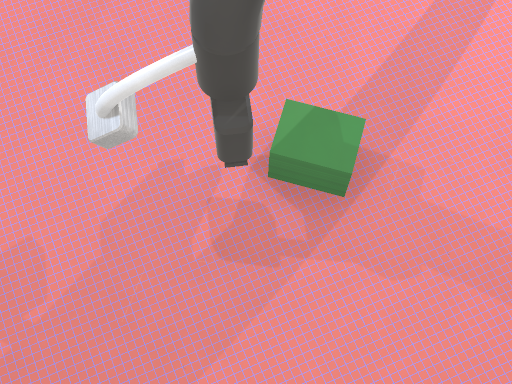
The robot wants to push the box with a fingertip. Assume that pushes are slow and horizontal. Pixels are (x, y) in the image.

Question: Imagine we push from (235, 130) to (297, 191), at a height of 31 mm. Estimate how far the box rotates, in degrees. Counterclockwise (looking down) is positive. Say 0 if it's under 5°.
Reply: 46
